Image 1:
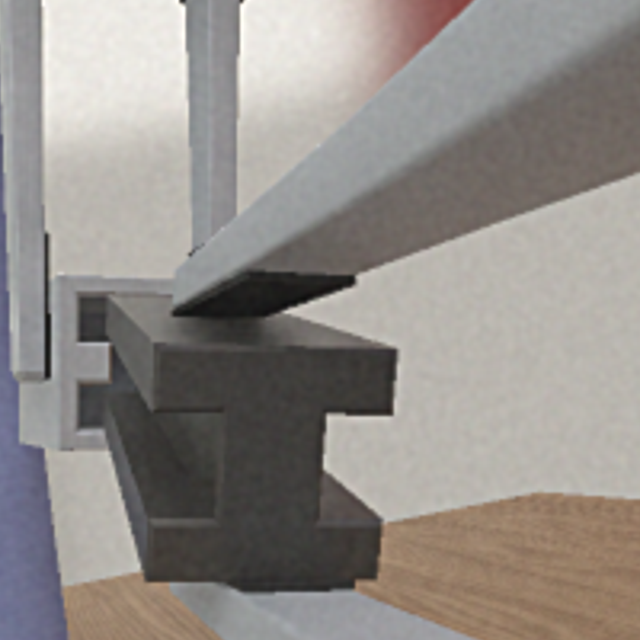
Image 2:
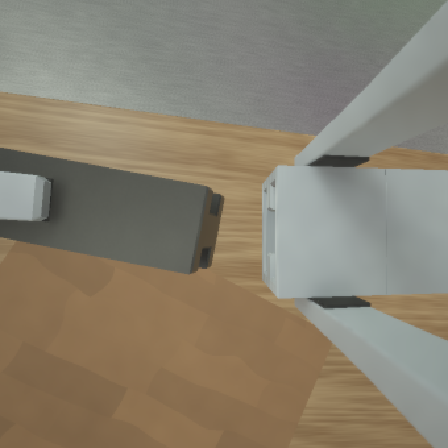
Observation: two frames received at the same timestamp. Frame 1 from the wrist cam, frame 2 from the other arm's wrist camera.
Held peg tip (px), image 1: (171, 363)
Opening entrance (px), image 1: (143, 363)
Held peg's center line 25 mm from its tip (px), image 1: (189, 382)
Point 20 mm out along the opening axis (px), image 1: (171, 358)
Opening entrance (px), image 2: (268, 231)
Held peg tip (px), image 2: (210, 231)
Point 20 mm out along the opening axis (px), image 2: (212, 231)
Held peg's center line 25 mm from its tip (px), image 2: (142, 218)
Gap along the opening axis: 20.8 mm
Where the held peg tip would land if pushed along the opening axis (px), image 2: (268, 231)
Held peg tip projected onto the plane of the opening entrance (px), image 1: (143, 368)

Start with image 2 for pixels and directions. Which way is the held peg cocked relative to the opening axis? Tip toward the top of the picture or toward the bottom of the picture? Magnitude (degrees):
11 deg down

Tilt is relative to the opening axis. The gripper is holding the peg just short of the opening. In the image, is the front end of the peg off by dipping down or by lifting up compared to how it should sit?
down

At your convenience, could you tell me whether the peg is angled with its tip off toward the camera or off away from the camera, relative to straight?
Toward

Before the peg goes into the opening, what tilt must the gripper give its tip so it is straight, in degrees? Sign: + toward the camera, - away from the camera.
-11°

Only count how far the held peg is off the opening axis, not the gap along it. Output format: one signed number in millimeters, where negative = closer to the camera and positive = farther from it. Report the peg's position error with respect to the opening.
1.2

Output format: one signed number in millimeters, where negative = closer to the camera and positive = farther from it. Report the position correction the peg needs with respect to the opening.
-1.2

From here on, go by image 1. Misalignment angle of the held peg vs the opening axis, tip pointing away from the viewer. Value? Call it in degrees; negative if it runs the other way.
13

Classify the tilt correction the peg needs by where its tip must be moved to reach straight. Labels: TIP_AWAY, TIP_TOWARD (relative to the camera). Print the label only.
TIP_TOWARD
